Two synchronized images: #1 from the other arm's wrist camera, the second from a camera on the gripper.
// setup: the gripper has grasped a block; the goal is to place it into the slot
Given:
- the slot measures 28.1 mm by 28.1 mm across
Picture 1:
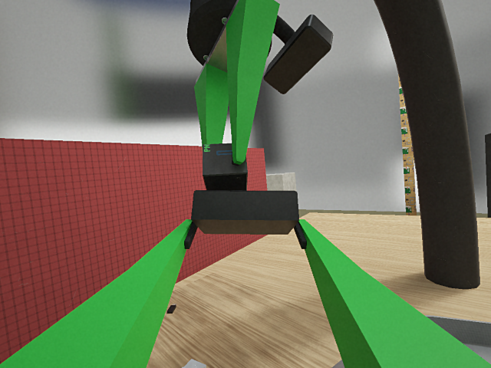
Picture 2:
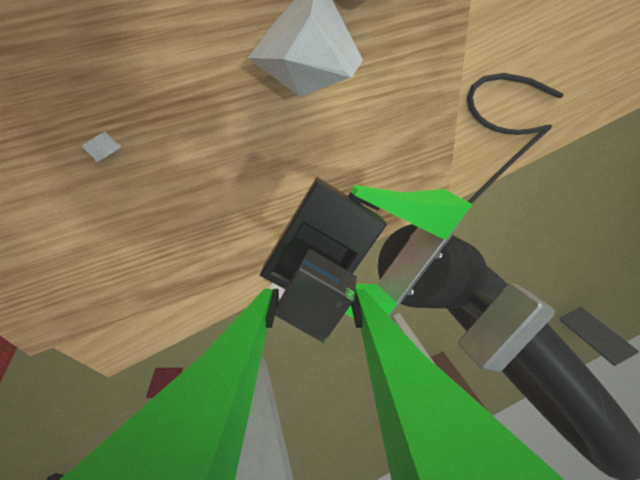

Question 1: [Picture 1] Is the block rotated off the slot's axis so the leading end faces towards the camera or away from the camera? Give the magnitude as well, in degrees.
towards, 8.0°
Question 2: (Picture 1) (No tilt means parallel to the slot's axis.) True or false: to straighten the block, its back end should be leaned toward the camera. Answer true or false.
true
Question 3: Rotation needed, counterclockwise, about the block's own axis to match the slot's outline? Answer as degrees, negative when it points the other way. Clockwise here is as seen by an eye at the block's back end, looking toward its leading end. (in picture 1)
-2.2
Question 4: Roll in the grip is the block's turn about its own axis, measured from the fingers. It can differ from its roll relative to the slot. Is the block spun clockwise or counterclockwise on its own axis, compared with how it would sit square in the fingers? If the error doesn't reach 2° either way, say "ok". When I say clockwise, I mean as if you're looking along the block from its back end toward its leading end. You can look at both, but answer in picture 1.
clockwise
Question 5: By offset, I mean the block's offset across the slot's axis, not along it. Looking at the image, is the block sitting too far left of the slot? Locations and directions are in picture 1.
Yes
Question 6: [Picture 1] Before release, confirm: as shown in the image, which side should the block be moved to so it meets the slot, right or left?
Right
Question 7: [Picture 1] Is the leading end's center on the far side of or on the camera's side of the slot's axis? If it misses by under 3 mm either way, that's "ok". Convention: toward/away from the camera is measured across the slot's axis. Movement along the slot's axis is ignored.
camera's side
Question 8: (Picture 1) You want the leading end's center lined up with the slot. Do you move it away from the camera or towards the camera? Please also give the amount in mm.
away, 5.3 mm
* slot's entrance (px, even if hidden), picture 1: (233, 200)
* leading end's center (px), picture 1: (226, 185)
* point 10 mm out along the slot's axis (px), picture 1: (234, 185)
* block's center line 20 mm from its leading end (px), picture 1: (225, 157)
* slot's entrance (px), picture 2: (314, 263)
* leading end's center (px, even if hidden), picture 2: (320, 282)
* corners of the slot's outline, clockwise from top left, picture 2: (303, 224), (355, 254), (323, 300), (273, 272)
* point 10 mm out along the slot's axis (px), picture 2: (314, 272)
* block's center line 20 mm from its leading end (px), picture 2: (312, 305)
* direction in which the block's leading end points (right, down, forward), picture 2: [0.15, -0.32, 0.94]
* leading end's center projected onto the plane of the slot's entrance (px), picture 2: (319, 276)
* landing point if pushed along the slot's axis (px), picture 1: (225, 197)
